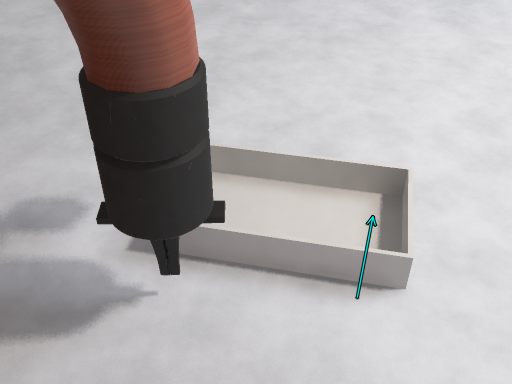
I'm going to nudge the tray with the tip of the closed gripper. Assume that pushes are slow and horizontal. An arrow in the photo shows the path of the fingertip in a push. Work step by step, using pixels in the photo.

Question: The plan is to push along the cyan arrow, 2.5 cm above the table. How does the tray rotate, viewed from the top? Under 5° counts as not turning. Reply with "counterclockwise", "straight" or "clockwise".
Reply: Center of mass: (291, 213)
Path: (357, 297) to (372, 216)
Looking along the push, its line passes 6.9 cm right of the center of mass.
Pushing on the right turns it counterclockwise.
Answer: counterclockwise
